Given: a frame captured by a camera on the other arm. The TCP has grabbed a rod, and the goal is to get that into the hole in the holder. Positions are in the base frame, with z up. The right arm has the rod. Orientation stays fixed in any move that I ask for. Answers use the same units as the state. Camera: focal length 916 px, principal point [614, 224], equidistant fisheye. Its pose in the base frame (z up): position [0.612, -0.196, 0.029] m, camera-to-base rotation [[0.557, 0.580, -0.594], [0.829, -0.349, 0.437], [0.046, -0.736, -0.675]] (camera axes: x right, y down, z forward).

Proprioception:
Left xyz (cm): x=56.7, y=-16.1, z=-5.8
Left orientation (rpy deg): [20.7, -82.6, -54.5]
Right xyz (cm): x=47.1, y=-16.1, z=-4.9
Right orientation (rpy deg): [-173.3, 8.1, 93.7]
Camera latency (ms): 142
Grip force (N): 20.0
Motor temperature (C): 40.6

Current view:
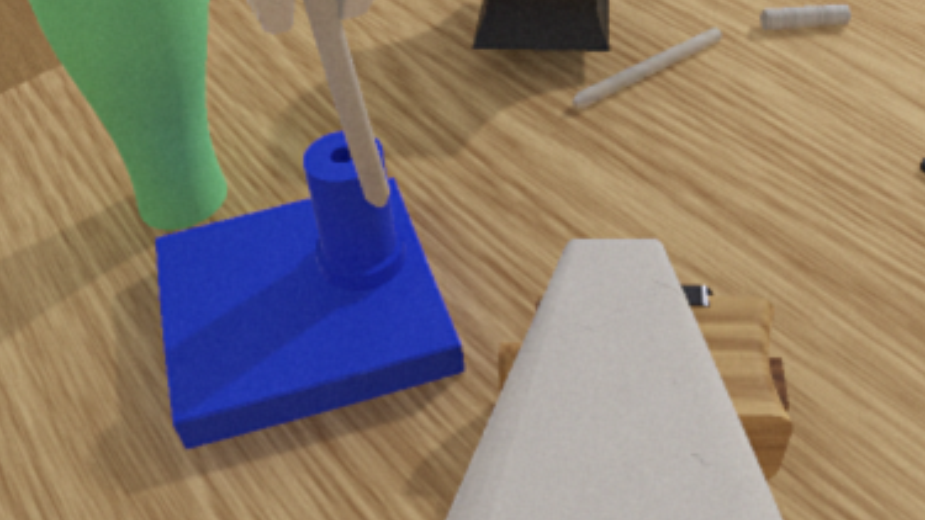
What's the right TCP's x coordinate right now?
47.1
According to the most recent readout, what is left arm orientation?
[20.7, -82.6, -54.5]
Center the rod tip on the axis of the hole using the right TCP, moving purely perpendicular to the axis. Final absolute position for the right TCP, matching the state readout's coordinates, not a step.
x=44.9, y=-16.2, z=-4.9
